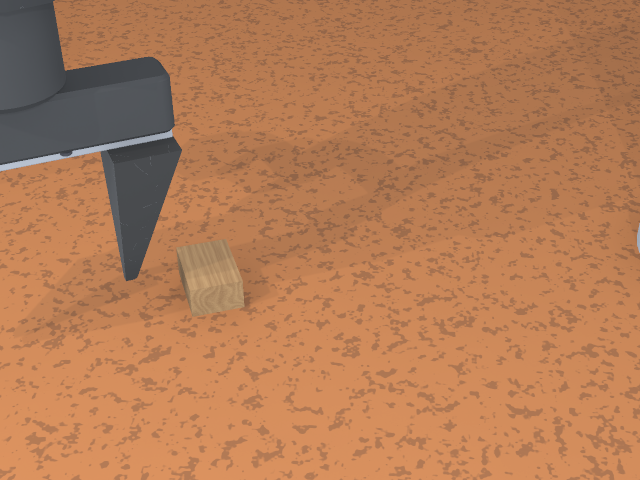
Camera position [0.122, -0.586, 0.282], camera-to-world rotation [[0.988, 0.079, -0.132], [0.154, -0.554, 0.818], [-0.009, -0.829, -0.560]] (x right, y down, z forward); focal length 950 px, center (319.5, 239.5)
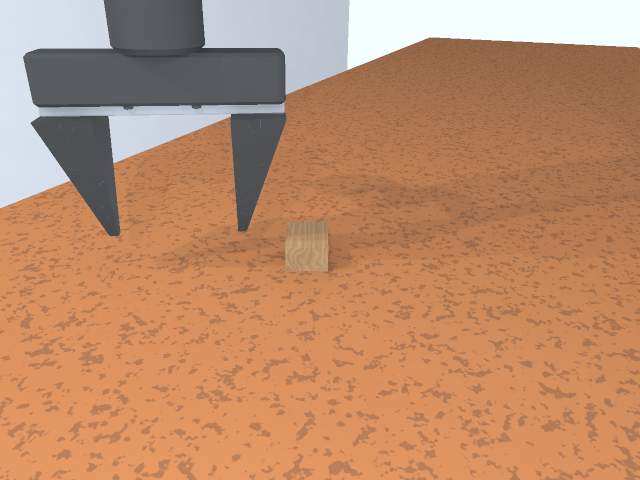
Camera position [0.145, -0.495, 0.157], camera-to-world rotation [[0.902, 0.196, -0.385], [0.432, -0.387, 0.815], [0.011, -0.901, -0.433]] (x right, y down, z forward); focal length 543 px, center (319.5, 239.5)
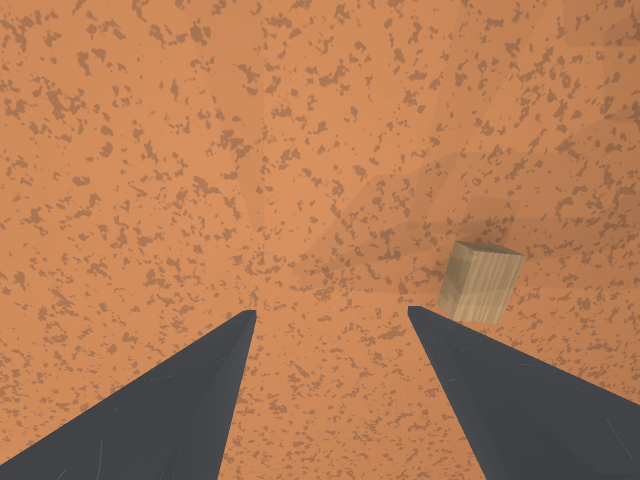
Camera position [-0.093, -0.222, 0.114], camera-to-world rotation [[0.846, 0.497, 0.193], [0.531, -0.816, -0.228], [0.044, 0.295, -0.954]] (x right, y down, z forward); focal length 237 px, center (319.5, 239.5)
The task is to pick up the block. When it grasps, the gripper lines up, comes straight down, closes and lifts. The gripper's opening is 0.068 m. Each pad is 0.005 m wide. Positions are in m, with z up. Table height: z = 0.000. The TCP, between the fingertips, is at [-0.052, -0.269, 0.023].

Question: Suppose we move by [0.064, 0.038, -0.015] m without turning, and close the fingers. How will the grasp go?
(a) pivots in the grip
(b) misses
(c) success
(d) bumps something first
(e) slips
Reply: c

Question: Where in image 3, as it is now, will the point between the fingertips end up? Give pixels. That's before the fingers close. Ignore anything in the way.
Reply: [472, 293]

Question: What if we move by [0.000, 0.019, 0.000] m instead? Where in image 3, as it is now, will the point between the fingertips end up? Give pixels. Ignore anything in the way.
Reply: [356, 279]

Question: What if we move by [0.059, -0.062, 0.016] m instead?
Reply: [367, 477]
